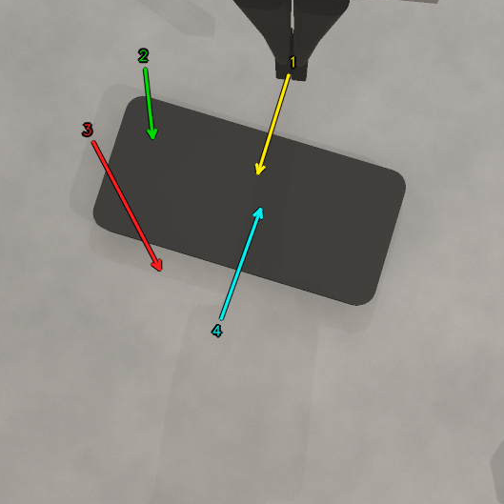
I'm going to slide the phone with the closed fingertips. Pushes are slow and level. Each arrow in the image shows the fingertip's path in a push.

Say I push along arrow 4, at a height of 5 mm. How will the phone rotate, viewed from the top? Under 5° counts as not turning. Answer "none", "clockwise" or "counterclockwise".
counterclockwise

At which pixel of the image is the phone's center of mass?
(250, 201)

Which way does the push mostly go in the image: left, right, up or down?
up

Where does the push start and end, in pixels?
From (221, 318) to (260, 209)
